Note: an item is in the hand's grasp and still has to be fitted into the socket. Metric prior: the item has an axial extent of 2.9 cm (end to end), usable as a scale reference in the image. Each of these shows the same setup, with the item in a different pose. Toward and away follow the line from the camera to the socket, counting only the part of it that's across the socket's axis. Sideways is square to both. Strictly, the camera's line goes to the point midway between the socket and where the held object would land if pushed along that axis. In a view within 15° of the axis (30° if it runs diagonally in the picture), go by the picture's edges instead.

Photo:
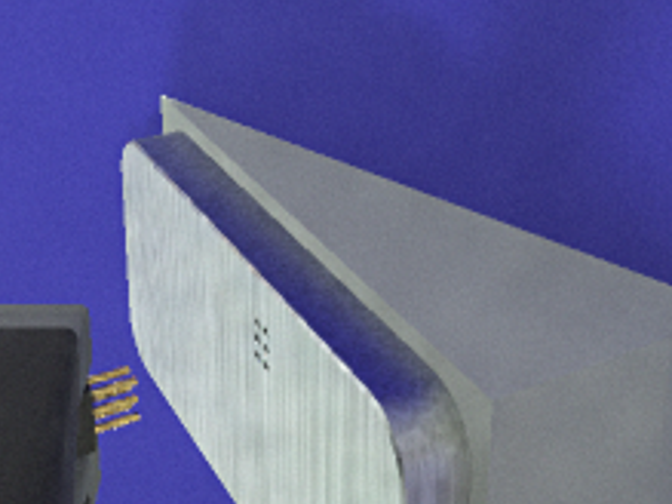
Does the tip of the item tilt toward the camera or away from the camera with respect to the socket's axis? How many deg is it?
0 deg

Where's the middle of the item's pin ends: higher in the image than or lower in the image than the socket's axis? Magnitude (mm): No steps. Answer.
lower, 1.2 mm

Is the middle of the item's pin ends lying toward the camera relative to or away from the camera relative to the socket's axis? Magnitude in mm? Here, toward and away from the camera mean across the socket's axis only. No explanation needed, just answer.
toward, 1.6 mm

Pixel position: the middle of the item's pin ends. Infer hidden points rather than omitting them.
(133, 392)

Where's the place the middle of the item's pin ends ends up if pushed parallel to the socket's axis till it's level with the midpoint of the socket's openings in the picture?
(267, 351)

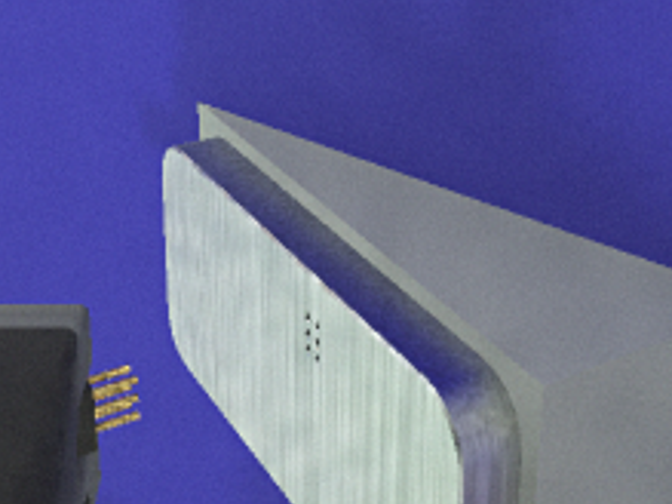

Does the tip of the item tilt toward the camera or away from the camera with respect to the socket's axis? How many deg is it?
0 deg

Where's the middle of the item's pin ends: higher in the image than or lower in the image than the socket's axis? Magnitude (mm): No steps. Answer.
higher, 0.4 mm

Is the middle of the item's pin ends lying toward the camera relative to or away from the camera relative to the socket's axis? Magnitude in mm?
toward, 7.1 mm

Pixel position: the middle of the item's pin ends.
(133, 391)

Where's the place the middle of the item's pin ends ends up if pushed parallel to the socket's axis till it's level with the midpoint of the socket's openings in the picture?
(332, 328)

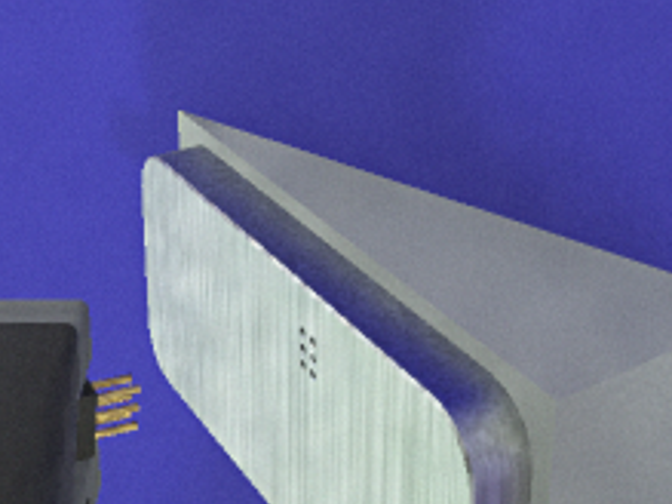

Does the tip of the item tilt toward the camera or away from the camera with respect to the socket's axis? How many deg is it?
away, 3 deg

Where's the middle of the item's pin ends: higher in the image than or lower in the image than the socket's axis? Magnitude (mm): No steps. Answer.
higher, 1.6 mm

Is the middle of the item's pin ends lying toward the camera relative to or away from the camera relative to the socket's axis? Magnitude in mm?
toward, 1.1 mm

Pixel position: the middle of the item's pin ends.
(133, 401)

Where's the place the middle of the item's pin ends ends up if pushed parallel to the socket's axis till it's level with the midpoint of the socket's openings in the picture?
(306, 340)

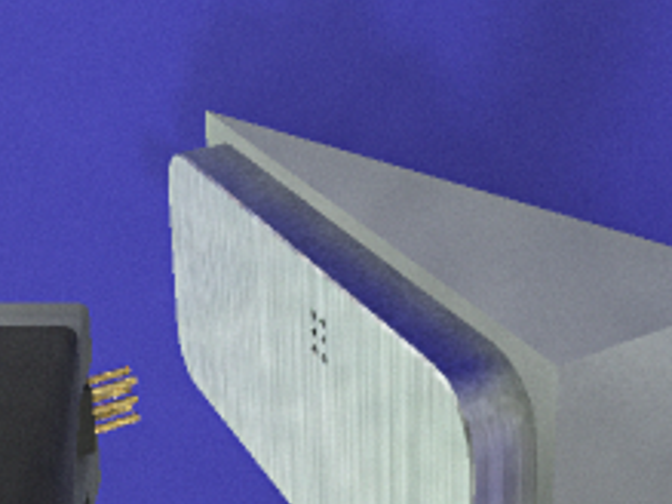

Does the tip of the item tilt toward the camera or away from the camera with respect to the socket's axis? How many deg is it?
0 deg

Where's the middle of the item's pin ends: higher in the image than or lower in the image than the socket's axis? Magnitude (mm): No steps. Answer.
lower, 0.1 mm

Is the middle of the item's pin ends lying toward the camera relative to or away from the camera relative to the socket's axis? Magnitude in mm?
0.0 mm

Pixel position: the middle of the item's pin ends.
(133, 393)

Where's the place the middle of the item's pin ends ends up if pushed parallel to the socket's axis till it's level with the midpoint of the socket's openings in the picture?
(318, 337)

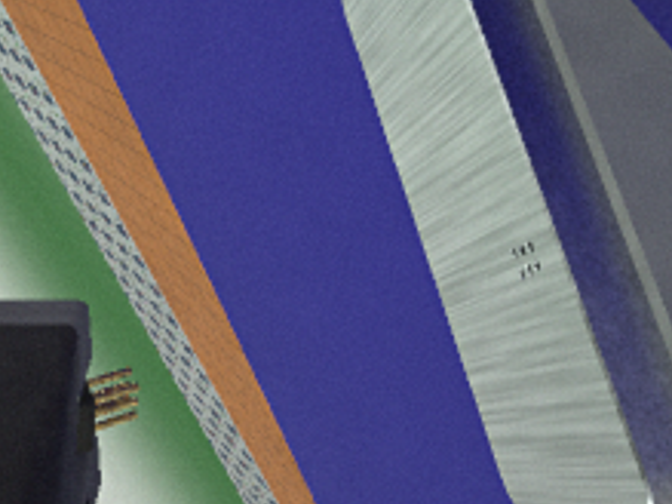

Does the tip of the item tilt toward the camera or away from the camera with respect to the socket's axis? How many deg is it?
away, 8 deg

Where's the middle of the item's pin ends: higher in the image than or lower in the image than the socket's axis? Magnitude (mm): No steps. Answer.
lower, 1.1 mm

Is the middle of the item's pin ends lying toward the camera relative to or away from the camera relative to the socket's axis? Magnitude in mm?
away, 11.9 mm

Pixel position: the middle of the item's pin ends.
(133, 392)

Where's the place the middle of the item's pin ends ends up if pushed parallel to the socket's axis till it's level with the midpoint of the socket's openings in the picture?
(492, 279)

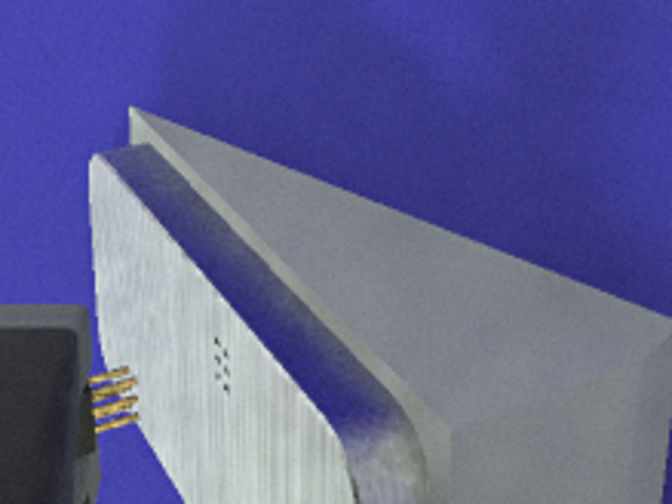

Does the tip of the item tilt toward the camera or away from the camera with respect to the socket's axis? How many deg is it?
0 deg

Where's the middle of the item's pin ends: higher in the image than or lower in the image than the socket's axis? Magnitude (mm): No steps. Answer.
0.0 mm

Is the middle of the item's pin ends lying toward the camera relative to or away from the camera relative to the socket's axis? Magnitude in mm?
0.0 mm

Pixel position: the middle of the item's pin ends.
(133, 392)

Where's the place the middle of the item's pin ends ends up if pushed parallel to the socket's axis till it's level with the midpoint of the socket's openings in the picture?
(221, 365)

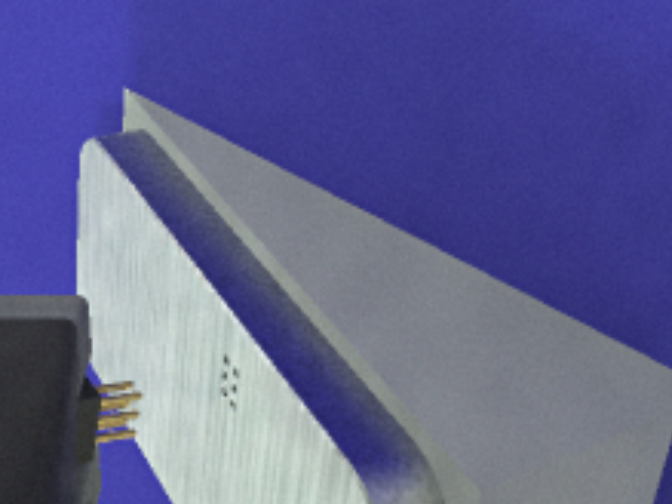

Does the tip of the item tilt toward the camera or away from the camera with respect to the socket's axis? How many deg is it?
away, 6 deg

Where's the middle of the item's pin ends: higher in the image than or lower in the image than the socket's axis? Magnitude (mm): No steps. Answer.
higher, 0.5 mm

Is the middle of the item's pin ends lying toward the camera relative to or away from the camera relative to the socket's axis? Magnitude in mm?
away, 1.7 mm

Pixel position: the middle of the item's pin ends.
(133, 408)

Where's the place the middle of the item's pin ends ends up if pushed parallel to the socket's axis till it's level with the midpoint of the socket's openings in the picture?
(223, 380)

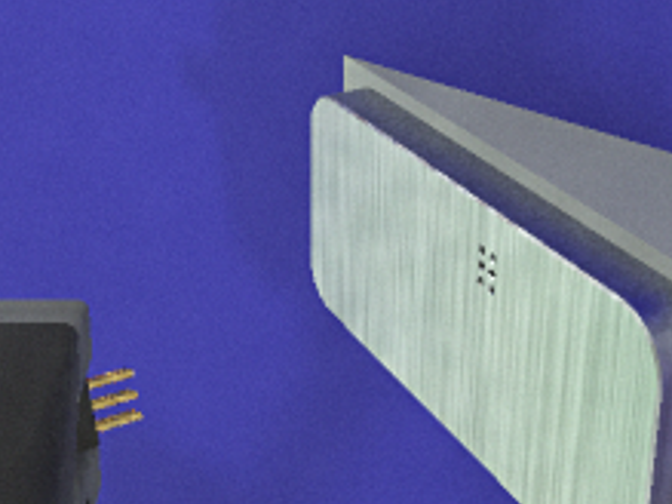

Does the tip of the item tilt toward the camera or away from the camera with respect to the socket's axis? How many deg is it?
0 deg

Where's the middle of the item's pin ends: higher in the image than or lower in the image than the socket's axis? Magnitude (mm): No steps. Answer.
lower, 2.1 mm

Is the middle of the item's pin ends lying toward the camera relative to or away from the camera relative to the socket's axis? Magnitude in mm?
toward, 1.5 mm

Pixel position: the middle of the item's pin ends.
(133, 392)

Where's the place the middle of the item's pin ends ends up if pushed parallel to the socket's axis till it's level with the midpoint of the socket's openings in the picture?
(496, 282)
